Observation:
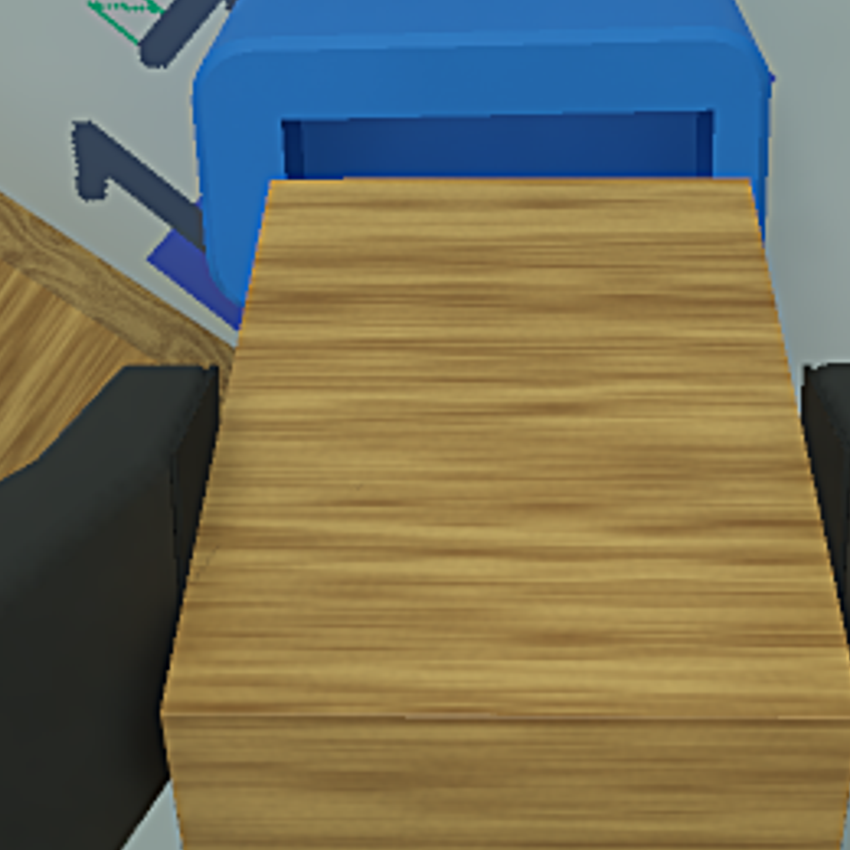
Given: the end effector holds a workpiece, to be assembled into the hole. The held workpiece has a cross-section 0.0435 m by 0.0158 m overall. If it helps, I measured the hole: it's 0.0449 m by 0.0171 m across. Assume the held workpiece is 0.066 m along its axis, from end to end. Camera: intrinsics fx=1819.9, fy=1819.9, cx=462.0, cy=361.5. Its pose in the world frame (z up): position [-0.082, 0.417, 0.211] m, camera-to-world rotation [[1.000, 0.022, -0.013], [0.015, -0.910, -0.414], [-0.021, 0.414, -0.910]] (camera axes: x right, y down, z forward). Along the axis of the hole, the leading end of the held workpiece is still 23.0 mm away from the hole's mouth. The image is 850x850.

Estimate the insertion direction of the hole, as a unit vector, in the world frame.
[0.00, 0.00, -1.00]

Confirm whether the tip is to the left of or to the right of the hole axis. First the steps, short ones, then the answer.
Tip at [509, 250], hole at [498, 193]
Gap along the axis ≈ 23.0 mm
Pushed straight in, it lands at [508, 172]
Its miss has a component of 10.1 px right
Scale that way ≈ 9.49 px/mm
Offset = 10.1 / 9.49 = 1.1 mm
Answer: Right

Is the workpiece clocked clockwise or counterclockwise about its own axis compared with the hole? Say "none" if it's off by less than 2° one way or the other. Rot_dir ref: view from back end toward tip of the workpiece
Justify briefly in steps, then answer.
Across its tip, its midline runs from [277, 251] to [742, 250]
Matched to the hole, that would run from [277, 255] to [742, 246]
So it's rolled about 1° clockwise
Answer: none

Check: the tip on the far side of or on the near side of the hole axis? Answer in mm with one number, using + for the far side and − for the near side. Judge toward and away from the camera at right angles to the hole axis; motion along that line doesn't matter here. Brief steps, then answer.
Tip at [509, 250], hole at [498, 193]
Gap along the axis ≈ 23.0 mm
Pushed straight in, it lands at [508, 172]
Its miss has a component of 20.6 px to the near side
Scale that way ≈ 9.03 px/mm
Offset = 20.6 / 9.03 = 2.3 mm
Answer: -2.3

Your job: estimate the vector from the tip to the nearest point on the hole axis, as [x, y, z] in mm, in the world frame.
[-1.0, -2.3, 0.0]

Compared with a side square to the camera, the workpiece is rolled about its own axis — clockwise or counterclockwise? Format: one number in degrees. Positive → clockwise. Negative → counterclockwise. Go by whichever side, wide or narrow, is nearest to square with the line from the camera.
0

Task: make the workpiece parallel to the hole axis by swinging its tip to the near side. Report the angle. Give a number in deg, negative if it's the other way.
-12

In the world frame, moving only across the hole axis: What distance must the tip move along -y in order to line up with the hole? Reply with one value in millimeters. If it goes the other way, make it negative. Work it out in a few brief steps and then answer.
Move right ≈ -1.1 mm, along [1.00, 0.02, 0.00]
Move to the far side ≈ 2.3 mm, along [0.02, -1.00, 0.00]
y: -1.1 × 0.02 + 2.3 × -1.0 = -2.3 mm
Answer: 2.3

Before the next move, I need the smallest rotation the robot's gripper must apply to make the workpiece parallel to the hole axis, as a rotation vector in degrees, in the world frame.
[-12, 0, 0]
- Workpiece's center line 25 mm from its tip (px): [509, 414]
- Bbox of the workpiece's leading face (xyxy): [271, 177, 749, 320]
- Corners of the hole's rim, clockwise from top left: [281, 120], [714, 110], [709, 264], [292, 273]
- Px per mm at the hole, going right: 9.5
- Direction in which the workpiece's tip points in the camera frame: [0.02, -0.59, 0.81]
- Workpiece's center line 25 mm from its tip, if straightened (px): [510, 361]
